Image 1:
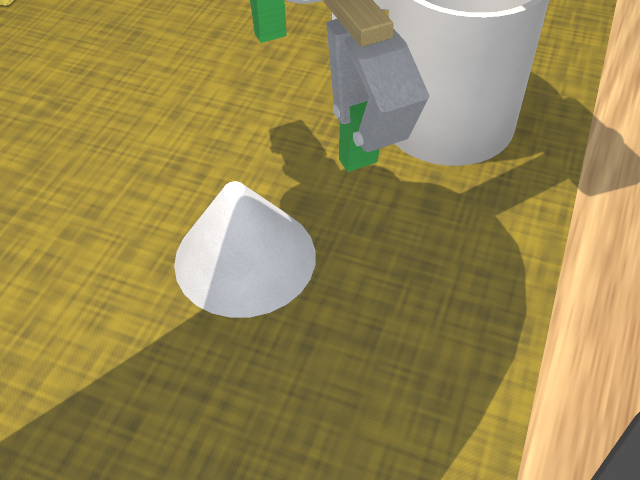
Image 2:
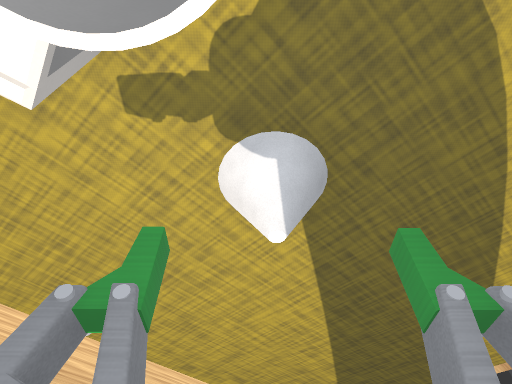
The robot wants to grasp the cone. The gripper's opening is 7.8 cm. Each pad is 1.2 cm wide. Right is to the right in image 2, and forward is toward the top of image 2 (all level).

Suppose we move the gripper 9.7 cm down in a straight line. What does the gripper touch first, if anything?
The mug
